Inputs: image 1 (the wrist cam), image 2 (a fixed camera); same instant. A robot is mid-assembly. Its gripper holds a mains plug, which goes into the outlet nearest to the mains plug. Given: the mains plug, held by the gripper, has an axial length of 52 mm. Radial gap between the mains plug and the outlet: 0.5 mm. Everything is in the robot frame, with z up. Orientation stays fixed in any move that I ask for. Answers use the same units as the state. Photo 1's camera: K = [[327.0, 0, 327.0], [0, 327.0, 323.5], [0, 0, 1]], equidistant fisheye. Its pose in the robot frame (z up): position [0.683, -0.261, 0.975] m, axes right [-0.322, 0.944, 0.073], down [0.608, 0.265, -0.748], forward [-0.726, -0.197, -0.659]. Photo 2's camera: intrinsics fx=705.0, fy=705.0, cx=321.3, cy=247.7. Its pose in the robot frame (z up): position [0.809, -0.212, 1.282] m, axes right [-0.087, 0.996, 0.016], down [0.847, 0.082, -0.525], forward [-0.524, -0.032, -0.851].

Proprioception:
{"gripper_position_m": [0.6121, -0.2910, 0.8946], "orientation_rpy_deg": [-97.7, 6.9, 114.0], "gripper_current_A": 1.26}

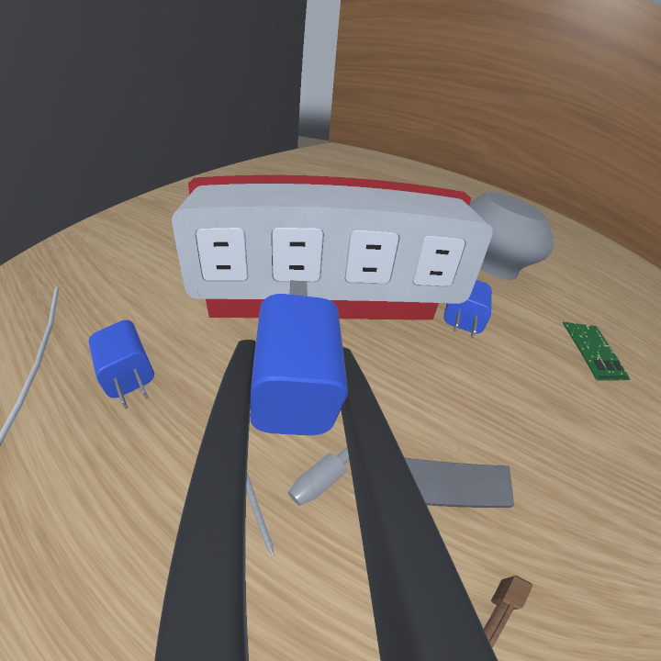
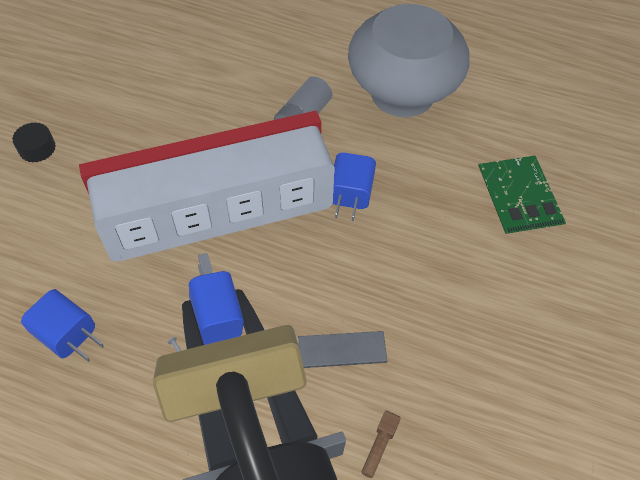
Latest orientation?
[-97.7, 6.9, 114.0]
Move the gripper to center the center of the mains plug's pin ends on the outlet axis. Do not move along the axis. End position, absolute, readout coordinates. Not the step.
[0.6121, -0.2910, 0.8942]
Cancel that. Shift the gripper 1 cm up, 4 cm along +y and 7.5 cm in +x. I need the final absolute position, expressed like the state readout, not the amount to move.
[0.6871, -0.2510, 0.9046]
